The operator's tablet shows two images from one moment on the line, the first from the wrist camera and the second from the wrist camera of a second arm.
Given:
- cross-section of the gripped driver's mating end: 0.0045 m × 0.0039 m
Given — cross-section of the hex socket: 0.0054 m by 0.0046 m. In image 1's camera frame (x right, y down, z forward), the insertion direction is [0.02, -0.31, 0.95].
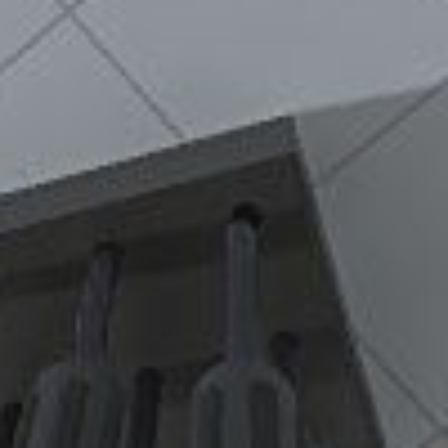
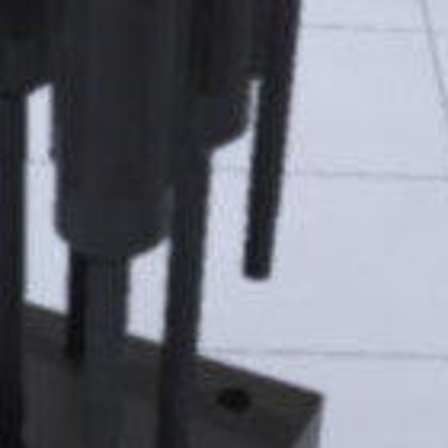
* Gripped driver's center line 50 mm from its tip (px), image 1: (242, 363)
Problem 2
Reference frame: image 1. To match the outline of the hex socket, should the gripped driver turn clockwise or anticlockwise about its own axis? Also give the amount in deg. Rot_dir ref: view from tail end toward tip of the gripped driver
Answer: Unclear from this view: somewhere between 9 degrees anticlockwise and 39 degrees anticlockwise. A closer look or another angle would help.
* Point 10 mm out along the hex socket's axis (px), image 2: (240, 341)
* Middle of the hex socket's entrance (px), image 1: (246, 217)
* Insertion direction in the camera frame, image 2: [-0.10, 0.77, 0.63]
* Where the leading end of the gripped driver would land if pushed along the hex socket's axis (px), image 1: (240, 195)
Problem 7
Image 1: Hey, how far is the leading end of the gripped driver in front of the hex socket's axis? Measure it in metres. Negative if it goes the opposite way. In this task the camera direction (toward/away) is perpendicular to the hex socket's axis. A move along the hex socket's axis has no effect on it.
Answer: 0.0036
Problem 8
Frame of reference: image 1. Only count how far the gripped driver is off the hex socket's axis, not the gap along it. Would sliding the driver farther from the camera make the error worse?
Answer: No
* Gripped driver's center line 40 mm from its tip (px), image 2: (283, 5)
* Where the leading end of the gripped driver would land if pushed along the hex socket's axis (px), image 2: (245, 383)
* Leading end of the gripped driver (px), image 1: (240, 233)
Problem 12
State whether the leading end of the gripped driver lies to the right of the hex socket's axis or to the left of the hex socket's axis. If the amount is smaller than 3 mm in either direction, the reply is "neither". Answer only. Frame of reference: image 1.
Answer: neither
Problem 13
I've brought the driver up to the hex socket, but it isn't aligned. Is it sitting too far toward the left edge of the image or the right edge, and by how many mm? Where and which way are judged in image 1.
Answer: The left edge, 0.8 mm
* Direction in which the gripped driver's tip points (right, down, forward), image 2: [-0.11, 0.77, 0.63]
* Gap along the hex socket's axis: 0.0188 m
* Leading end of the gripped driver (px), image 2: (256, 273)
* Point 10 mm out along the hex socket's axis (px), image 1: (246, 237)
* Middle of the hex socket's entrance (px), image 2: (234, 399)
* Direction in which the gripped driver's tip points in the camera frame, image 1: [0.02, -0.31, 0.95]
